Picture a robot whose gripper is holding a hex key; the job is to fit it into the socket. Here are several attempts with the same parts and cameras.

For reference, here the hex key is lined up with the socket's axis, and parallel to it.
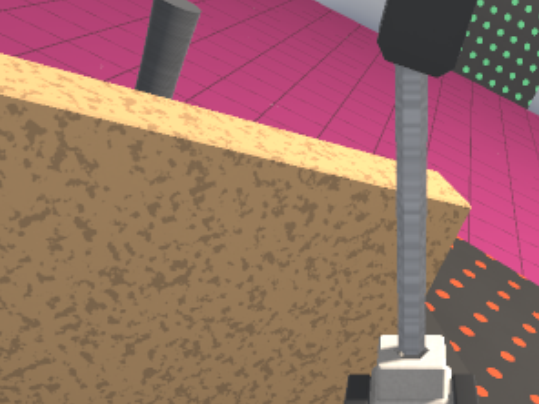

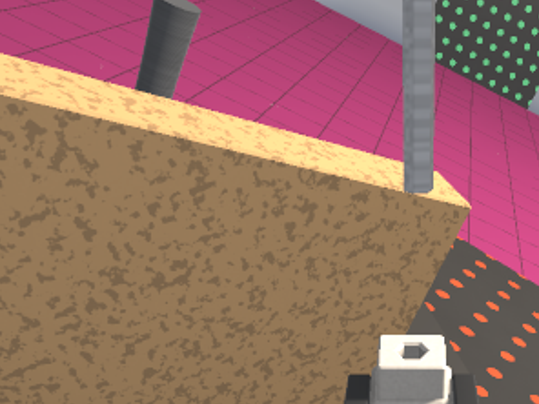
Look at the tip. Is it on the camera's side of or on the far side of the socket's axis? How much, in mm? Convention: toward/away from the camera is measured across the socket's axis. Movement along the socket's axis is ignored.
Camera's side, 1 mm
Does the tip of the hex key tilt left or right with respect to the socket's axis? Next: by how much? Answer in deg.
0°
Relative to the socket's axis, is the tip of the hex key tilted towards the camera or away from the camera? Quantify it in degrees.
Towards, 10°

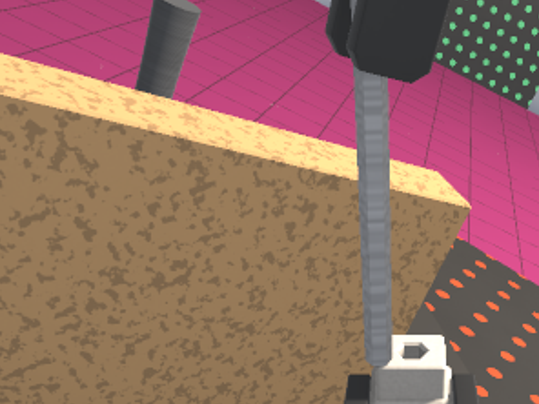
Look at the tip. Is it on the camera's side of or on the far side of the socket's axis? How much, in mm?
Camera's side, 3 mm
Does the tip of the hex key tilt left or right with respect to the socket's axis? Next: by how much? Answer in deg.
0°
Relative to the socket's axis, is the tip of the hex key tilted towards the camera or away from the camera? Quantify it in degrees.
Towards, 1°

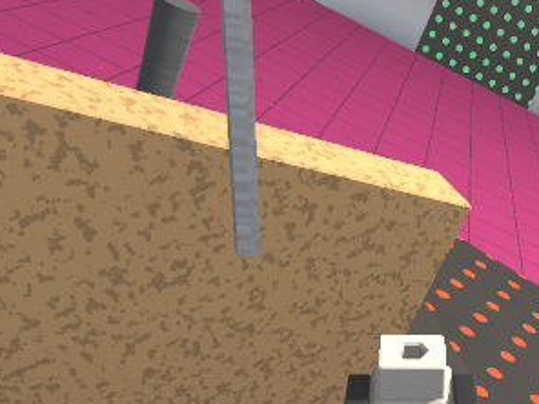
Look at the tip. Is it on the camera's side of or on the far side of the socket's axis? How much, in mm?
Far side, 17 mm
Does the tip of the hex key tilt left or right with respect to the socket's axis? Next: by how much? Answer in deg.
Left, 5°

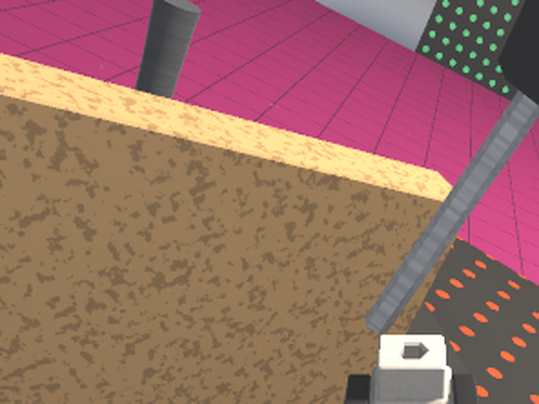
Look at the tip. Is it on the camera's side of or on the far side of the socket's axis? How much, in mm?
Far side, 4 mm
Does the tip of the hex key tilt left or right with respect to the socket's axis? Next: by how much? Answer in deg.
Left, 32°
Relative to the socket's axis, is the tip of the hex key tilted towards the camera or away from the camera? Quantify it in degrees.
Away, 1°

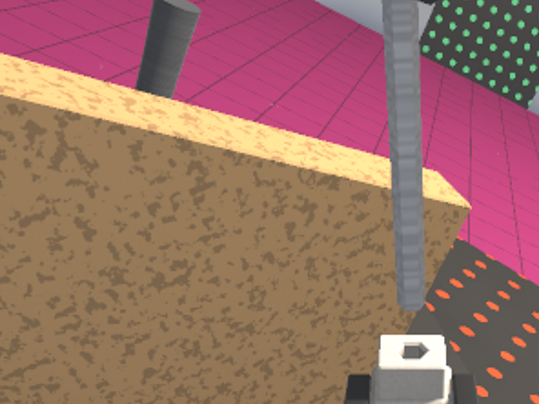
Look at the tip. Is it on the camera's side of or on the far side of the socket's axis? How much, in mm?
Camera's side, 1 mm
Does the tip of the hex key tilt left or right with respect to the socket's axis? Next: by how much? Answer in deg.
Right, 2°
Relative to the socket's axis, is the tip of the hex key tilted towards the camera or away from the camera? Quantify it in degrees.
Away, 3°

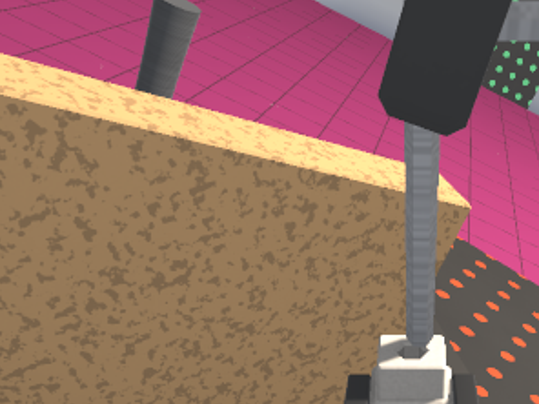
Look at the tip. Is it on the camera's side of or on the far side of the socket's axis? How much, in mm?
Far side, 3 mm
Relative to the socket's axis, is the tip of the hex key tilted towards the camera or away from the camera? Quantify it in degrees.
Away, 20°
